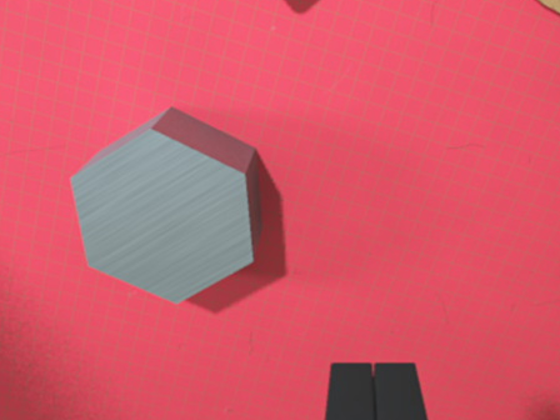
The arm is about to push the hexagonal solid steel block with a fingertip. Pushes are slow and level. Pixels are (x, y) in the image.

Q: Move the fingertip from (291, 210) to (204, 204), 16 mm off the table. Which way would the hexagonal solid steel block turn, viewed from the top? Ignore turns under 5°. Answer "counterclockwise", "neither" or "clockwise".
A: neither
